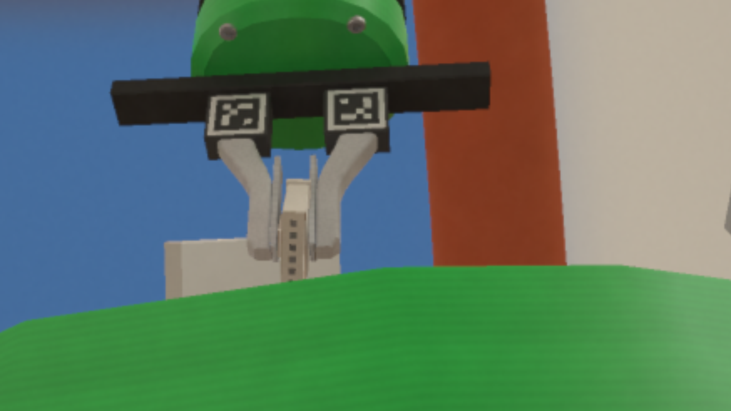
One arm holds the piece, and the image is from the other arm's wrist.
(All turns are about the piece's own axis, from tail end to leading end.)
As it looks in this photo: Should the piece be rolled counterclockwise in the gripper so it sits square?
Yes
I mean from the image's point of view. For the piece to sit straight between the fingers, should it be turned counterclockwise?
Yes
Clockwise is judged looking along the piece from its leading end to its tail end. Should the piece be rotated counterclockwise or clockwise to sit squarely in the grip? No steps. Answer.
Counterclockwise
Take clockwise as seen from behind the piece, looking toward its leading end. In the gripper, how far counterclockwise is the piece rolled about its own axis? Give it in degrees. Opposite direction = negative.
5.4
